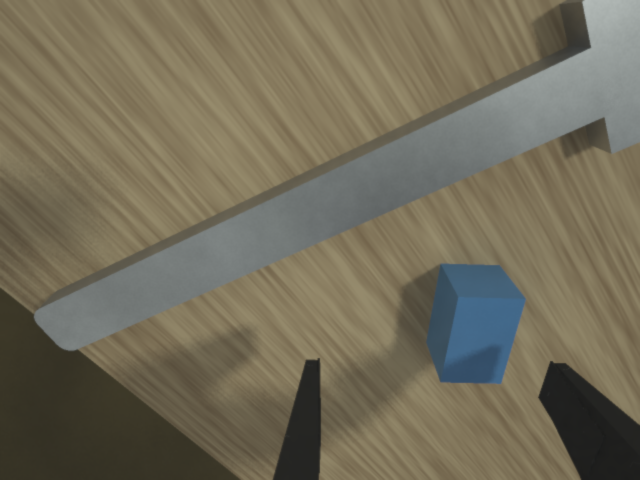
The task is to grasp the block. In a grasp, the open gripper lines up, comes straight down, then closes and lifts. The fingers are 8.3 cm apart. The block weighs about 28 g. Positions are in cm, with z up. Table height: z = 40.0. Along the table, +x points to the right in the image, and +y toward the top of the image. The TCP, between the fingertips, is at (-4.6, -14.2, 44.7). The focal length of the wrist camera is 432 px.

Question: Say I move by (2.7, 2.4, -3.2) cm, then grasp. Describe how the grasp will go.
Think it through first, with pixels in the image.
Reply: Open fingertips: (383, 276) and (584, 279)
Their height above the table: 1.5 cm
Way in: clear.
The fingers overlap it by 1.2 cm from their tips.
Width at the pads: 2.6 cm
Once gripped, the pads press on it head-on.
Weight: about 28 g
Center of mass: (470, 323), 2.0 cm horizontally from the middle of where it's gripped
The pads can hold that.
Answer: It's held firmly, and lifts cleanly.

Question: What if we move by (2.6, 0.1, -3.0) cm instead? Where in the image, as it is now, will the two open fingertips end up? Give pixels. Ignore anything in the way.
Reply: (380, 324) and (572, 327)

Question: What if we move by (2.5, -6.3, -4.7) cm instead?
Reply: (366, 403) and (522, 405)

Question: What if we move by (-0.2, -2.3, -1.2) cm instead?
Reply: (314, 397) and (512, 400)

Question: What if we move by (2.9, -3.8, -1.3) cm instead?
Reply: (385, 421) and (575, 423)

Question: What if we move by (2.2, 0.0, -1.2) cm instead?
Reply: (375, 353) and (584, 356)

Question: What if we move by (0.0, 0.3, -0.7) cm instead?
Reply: (319, 357) and (536, 359)

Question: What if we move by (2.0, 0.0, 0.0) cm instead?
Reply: (374, 376) and (597, 379)
